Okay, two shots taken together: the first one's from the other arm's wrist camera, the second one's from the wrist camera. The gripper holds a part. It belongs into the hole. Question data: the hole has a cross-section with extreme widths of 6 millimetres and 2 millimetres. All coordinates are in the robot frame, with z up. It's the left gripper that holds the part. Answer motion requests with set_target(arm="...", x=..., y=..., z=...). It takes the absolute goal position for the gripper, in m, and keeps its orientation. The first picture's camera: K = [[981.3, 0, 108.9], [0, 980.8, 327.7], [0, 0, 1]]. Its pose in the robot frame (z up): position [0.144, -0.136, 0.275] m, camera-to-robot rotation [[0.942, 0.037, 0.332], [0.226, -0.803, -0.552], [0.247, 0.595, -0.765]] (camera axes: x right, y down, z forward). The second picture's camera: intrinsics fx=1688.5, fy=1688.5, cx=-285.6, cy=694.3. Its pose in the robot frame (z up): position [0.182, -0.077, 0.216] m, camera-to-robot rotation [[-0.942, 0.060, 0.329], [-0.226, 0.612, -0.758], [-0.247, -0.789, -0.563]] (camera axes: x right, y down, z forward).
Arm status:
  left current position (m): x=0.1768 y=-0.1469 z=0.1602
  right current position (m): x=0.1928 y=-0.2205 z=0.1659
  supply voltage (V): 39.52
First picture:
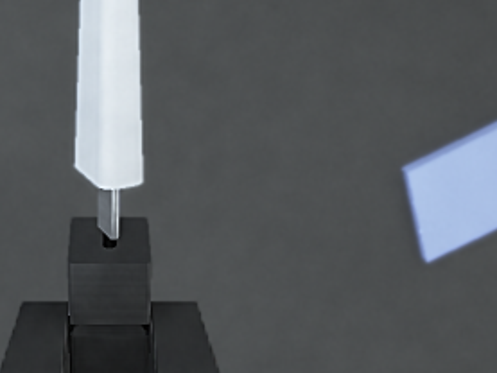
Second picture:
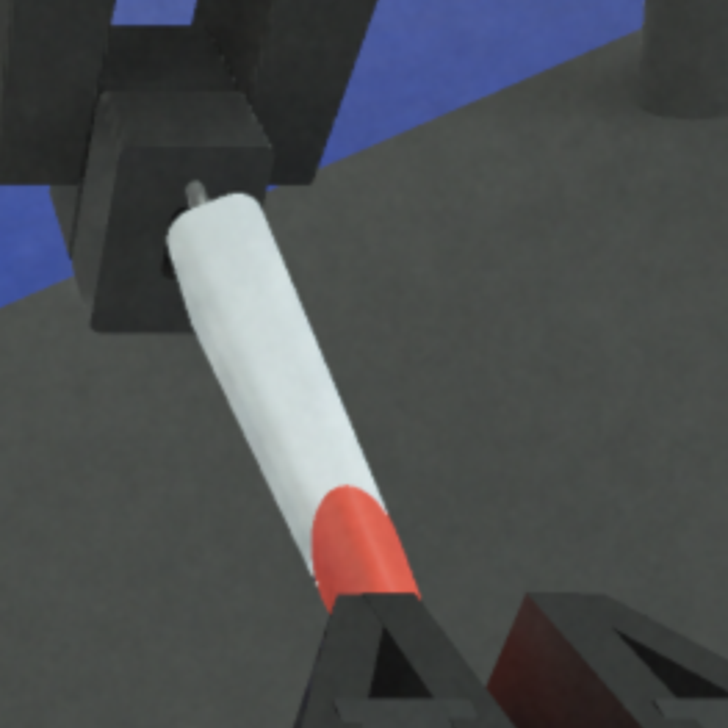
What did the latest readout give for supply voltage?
39.52 V

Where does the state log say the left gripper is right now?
x=0.1768 y=-0.1469 z=0.1602
